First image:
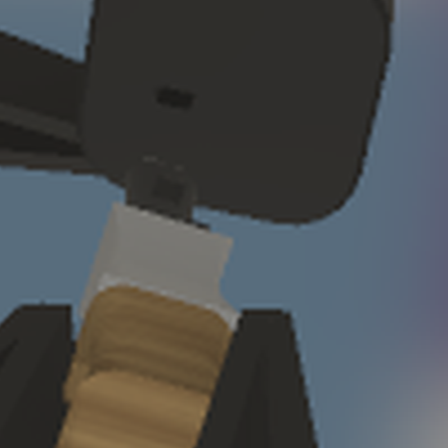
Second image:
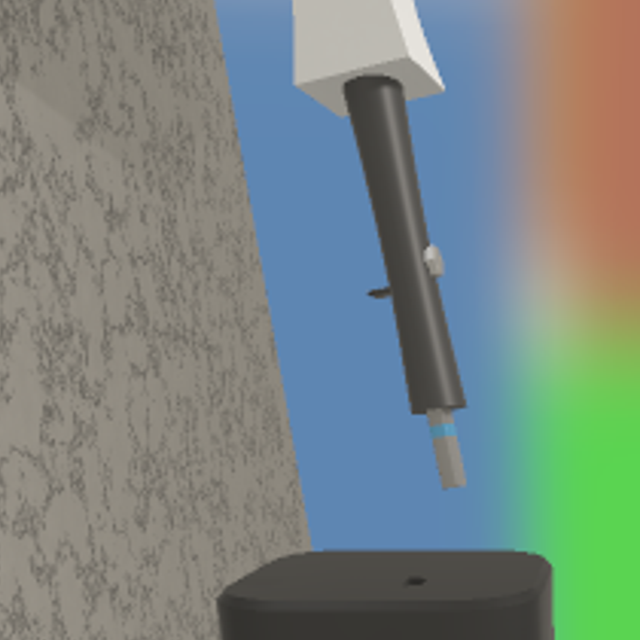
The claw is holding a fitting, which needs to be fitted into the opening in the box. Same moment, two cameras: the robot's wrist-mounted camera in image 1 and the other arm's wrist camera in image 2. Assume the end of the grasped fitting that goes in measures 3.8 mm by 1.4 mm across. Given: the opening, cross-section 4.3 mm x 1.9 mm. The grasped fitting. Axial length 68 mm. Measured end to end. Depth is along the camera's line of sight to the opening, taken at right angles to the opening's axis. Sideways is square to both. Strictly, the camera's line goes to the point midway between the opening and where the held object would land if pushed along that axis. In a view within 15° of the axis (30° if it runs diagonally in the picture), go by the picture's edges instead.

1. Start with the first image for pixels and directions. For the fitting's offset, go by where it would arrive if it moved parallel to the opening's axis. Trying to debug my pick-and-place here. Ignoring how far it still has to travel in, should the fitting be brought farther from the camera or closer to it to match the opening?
Closer
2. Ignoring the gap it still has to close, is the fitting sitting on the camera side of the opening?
No
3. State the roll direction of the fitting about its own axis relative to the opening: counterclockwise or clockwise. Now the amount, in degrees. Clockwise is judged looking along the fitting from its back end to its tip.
Hard to tell from this view: probably between 19° clockwise and 9° counterclockwise. A closer look or another angle would help.
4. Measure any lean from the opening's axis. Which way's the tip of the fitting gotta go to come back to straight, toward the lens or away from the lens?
Toward
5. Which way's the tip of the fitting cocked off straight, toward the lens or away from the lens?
Away
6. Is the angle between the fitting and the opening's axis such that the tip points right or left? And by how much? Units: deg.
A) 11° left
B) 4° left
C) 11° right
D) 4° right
B
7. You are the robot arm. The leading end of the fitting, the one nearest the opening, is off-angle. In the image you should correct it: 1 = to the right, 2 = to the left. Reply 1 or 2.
1
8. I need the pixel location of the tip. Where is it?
(162, 169)
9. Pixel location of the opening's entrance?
(174, 98)
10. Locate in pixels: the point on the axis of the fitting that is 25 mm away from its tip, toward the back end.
(157, 244)
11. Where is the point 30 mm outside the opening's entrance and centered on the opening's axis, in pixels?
(131, 224)
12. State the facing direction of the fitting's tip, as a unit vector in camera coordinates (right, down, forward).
[-0.16, -0.34, 0.93]
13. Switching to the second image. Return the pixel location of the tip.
(455, 487)
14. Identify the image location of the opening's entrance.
(414, 581)
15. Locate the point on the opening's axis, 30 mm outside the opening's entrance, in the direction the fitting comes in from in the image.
(394, 230)
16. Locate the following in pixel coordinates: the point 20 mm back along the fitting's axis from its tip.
(407, 255)
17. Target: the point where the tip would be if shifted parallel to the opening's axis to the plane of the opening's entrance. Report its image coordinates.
(459, 580)
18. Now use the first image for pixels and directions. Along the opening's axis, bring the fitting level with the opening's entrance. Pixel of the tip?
(173, 135)
